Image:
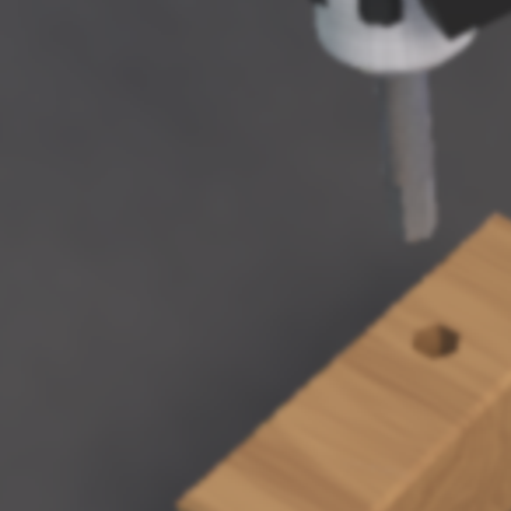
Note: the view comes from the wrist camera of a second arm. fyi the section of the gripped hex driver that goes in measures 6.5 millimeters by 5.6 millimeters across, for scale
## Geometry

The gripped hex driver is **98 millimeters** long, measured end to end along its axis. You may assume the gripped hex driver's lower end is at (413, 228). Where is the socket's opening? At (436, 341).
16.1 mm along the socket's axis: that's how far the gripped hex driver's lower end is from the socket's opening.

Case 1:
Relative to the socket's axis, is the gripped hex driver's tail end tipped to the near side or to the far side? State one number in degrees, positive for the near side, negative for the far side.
-2

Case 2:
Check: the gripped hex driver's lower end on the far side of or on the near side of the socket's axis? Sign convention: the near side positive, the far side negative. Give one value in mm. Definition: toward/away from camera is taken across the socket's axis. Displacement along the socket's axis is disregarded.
-6

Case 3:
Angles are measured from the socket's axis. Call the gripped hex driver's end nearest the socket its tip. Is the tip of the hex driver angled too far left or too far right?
Too far right

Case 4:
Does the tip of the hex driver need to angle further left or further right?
Further left
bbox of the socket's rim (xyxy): [412, 323, 460, 359]
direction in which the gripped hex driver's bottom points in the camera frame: [0.07, 0.74, 0.67]
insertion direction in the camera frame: [0.04, 0.72, 0.69]
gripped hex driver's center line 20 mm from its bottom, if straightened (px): (408, 112)
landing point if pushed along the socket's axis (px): (416, 313)
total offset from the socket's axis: 6 mm
